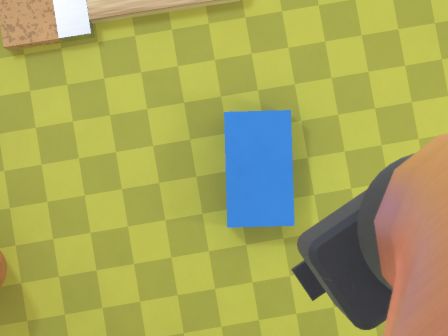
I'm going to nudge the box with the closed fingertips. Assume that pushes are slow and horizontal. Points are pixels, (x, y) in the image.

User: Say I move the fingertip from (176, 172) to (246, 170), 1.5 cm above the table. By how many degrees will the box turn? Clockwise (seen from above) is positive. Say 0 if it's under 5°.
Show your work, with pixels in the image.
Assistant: In the image, it goes mostly right.
The center of mass is at (258, 169).
The push's line passes through the center of mass.
Pushing right, through the center of mass, slides it with almost no turn.
Answer: 0
